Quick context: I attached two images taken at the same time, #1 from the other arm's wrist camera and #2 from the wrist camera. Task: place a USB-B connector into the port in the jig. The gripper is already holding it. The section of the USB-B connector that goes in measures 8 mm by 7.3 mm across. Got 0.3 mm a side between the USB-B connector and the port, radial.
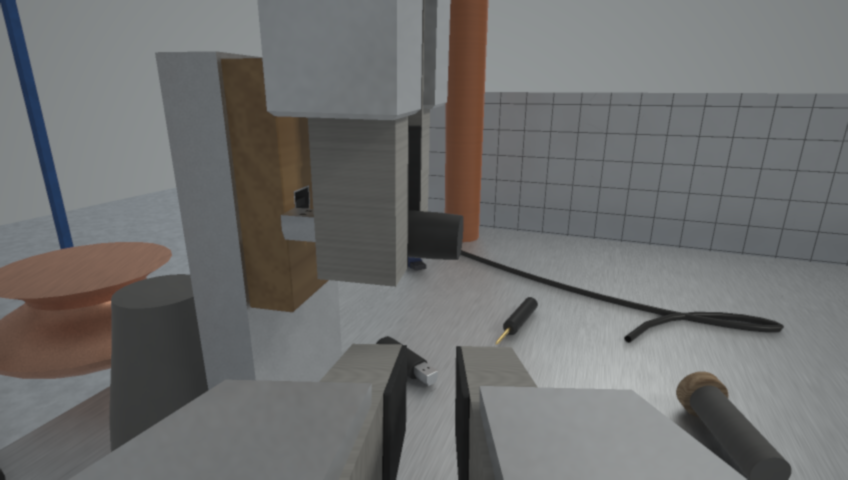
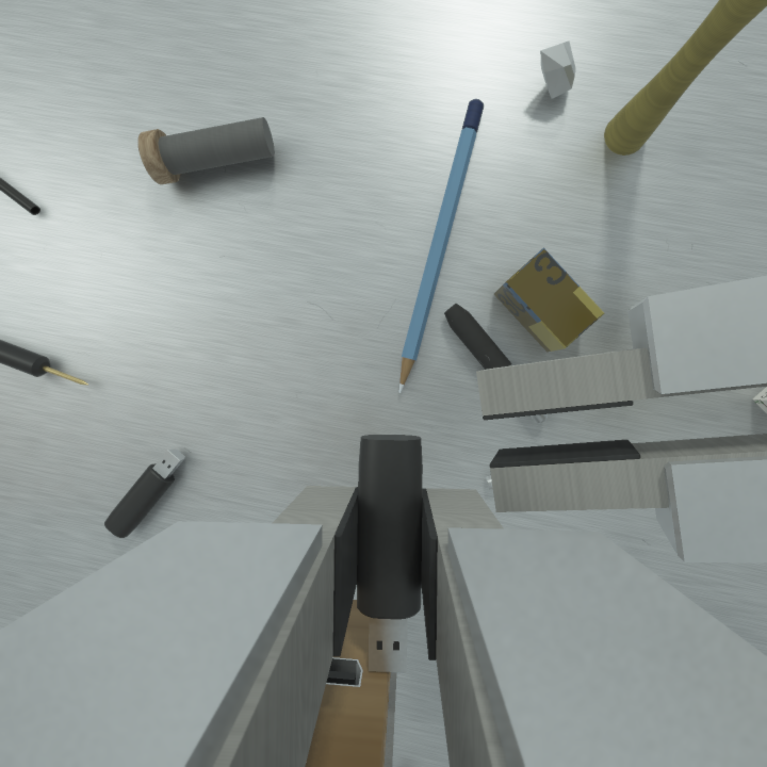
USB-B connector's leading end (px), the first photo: (287, 223)
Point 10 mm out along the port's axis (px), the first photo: (333, 204)
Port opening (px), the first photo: (302, 202)
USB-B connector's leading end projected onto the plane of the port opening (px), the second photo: (388, 663)
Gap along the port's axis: 0.3 mm
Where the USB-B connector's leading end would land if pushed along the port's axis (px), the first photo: (286, 223)
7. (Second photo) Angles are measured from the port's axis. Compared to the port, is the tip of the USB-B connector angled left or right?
Right.
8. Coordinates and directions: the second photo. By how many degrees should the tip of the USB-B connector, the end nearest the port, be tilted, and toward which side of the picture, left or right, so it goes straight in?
2° to the left
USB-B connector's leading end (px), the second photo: (388, 662)
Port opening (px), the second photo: (340, 671)
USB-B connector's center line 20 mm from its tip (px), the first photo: (356, 229)
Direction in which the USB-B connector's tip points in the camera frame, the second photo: [-0.01, 1.00, 0.00]
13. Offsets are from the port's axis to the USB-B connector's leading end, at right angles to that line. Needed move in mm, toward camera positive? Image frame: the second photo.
3.1 mm
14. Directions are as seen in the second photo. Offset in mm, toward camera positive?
-3.1 mm
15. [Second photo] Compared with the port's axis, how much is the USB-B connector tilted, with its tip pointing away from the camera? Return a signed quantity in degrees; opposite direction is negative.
-1
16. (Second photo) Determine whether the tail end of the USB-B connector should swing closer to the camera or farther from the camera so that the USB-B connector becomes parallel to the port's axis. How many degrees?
1° closer
